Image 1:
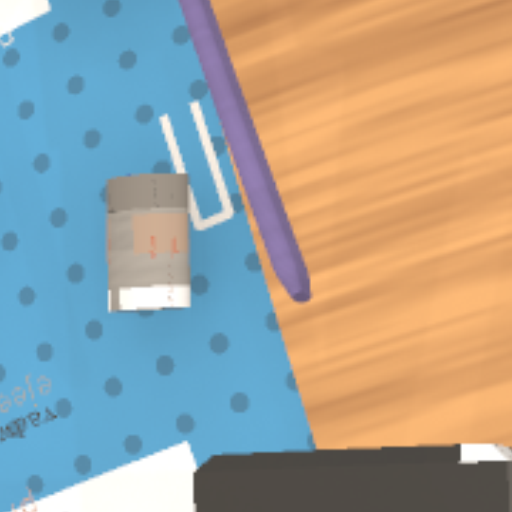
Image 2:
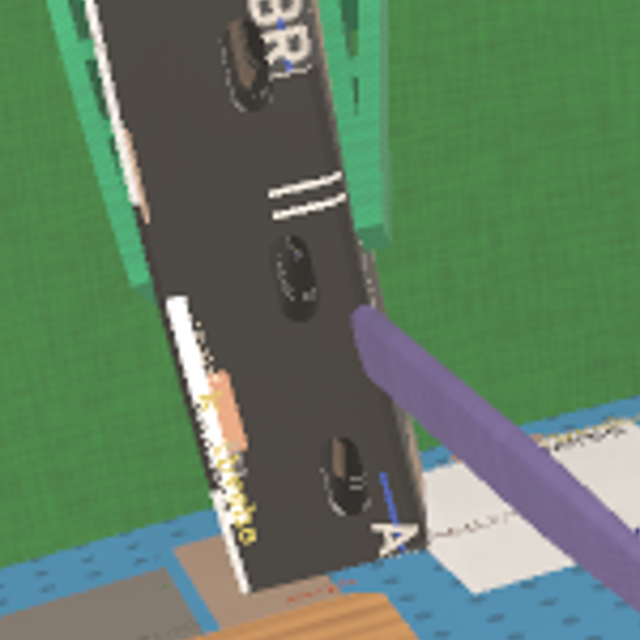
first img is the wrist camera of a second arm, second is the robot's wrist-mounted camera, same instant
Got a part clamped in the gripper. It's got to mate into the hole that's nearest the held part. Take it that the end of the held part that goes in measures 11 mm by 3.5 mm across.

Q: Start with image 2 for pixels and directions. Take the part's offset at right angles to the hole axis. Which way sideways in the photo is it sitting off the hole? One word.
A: right

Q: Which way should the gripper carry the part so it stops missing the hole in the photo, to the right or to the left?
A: It should carry it to the left.

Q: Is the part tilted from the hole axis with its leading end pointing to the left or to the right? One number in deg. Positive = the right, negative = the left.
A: -20

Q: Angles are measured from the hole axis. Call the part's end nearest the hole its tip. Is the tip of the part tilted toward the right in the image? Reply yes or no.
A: no

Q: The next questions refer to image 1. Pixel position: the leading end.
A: [301, 297]

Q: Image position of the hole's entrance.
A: [370, 453]

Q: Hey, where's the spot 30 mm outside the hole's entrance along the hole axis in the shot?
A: [364, 242]

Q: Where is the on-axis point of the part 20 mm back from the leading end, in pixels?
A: [257, 177]

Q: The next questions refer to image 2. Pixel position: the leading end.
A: [361, 332]

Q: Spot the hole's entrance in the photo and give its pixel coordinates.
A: [294, 279]

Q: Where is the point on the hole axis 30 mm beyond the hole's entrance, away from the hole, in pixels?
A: [286, 348]

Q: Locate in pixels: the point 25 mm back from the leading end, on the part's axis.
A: [426, 390]

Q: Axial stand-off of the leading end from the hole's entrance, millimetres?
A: 23.0 mm

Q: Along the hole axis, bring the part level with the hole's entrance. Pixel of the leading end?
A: [362, 281]

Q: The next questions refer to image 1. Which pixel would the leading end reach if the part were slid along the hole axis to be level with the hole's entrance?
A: [305, 456]
